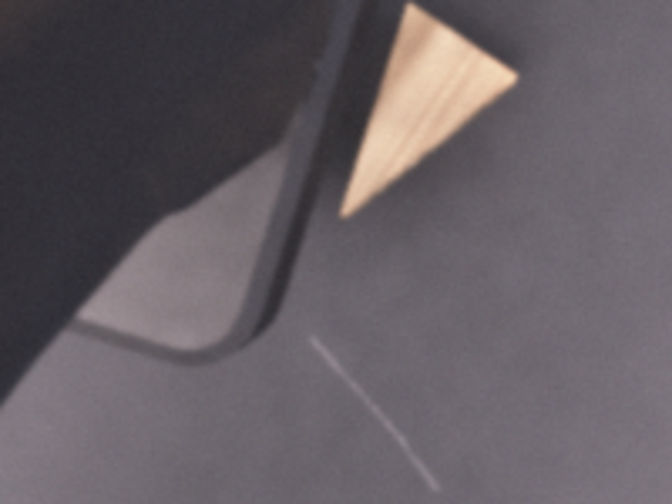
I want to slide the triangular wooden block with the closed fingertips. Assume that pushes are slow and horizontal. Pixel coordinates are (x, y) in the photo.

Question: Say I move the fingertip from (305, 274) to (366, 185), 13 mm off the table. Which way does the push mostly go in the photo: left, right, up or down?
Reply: up

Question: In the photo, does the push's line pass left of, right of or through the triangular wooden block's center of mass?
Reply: Through it

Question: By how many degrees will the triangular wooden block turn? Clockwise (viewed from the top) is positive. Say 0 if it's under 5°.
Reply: 0
